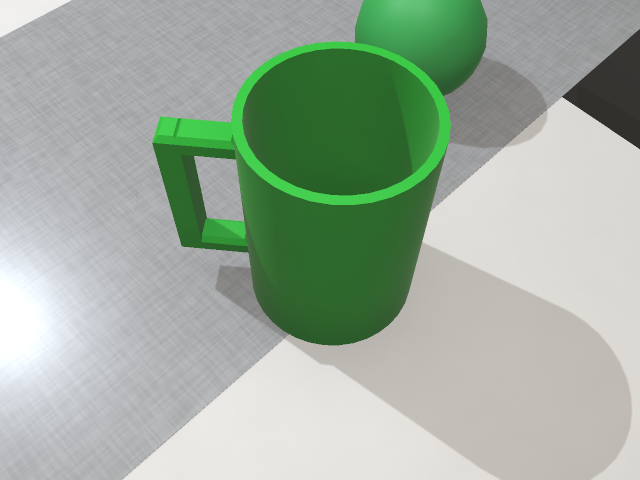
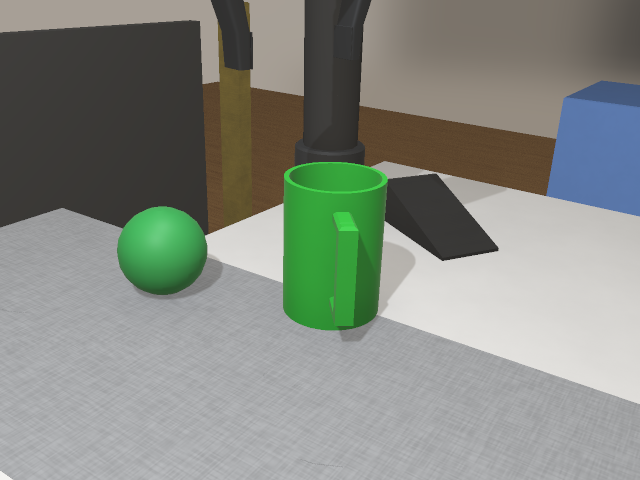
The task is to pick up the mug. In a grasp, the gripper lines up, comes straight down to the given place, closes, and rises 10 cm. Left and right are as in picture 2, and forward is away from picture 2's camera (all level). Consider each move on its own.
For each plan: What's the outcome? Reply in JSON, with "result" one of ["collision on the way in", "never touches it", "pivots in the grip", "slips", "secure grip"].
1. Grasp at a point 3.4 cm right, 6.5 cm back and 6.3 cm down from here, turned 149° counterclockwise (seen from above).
{"result": "never touches it"}
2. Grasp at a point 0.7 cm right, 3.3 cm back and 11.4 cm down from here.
{"result": "slips"}
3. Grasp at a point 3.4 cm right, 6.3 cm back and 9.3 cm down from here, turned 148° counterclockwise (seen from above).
{"result": "secure grip"}
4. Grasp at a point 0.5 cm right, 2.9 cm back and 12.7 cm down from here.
{"result": "slips"}
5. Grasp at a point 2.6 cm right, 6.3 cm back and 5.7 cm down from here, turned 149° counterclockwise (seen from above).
{"result": "never touches it"}
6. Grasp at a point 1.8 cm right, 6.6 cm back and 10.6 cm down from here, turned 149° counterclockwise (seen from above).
{"result": "collision on the way in"}
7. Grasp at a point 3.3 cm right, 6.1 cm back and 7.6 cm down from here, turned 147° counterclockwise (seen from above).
{"result": "secure grip"}
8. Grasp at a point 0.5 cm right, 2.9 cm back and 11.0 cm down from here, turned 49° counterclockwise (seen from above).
{"result": "collision on the way in"}
